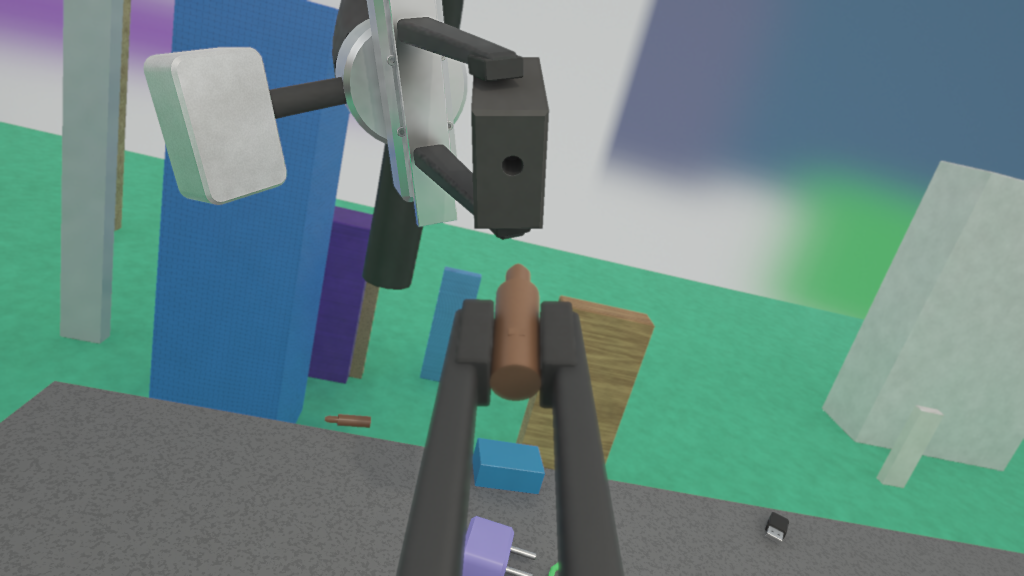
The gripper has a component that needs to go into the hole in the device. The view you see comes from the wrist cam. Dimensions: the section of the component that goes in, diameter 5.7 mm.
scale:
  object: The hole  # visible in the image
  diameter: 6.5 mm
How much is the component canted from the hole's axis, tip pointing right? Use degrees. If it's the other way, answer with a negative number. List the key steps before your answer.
Tip at [518, 268]
30 mm back along its center line: [516, 357]
If it were straight, that would be at [523, 360]
The difference has a component of 7.3 px left
At about 5.15 px/mm, that's 7.3 / 5.15 = 1.4 mm
Its tail end leans asin(1.4 / 30) = 3° that way, so its tip points right
Answer: 3

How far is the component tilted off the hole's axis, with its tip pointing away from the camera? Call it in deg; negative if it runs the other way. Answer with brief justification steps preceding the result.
If it were straight, the component would be seen about 36° from end-on
It's seen about 35° from end-on
Its tail end leans 36 - 35 = 1° towards the camera, so its tip points away from the camera
Answer: 1

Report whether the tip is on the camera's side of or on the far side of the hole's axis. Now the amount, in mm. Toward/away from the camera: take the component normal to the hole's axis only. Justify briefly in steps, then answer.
Tip at [518, 268], hole at [512, 166]
Gap along the axis ≈ 54.8 mm
Pushed straight in, it lands at [512, 161]
Its miss has a component of 4.3 px towards the camera
Scale that way ≈ 3.01 px/mm
Offset = 4.3 / 3.01 = 1.4 mm
Answer: camera's side, 1.4 mm

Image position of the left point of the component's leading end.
[511, 269]

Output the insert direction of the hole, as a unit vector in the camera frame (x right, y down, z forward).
[-0.03, -0.61, 0.79]

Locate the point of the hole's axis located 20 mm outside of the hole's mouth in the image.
[514, 199]

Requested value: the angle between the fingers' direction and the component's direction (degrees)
0°

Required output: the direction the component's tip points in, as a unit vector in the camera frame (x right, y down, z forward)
[0.02, -0.60, 0.80]

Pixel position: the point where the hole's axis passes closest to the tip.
[518, 273]
